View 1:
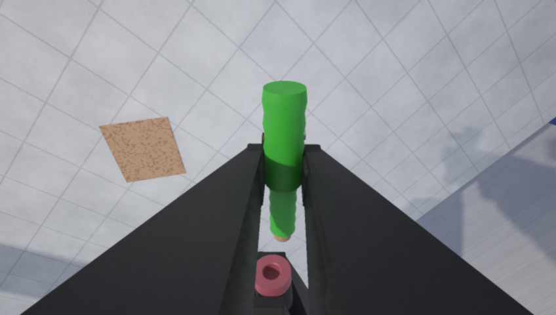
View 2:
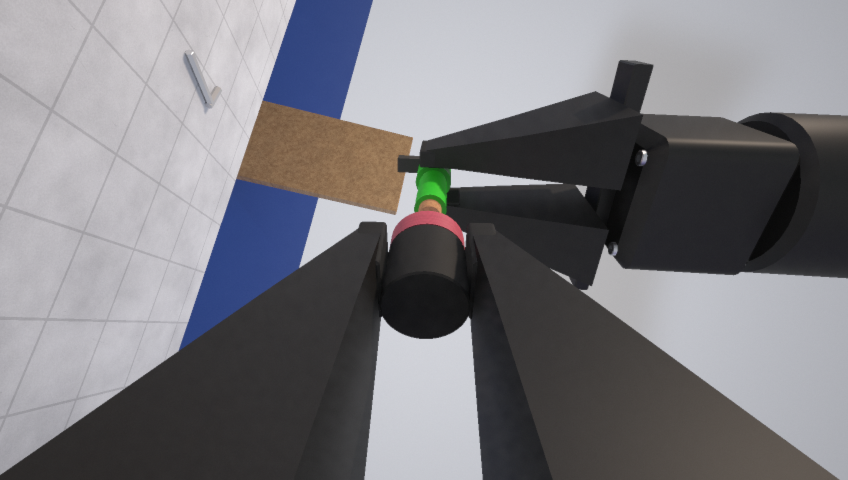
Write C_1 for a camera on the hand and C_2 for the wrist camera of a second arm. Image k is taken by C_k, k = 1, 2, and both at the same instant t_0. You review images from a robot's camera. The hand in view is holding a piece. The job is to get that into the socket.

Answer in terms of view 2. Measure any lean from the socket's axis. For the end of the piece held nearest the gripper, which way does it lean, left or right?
right
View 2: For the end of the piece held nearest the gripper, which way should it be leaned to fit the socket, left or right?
left
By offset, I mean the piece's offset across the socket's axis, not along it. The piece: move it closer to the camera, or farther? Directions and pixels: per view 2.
Closer
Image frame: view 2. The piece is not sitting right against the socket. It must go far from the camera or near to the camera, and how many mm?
Near to the camera, by 6 mm.
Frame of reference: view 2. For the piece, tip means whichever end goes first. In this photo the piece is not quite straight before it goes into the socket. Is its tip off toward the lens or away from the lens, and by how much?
Toward the lens, 4°
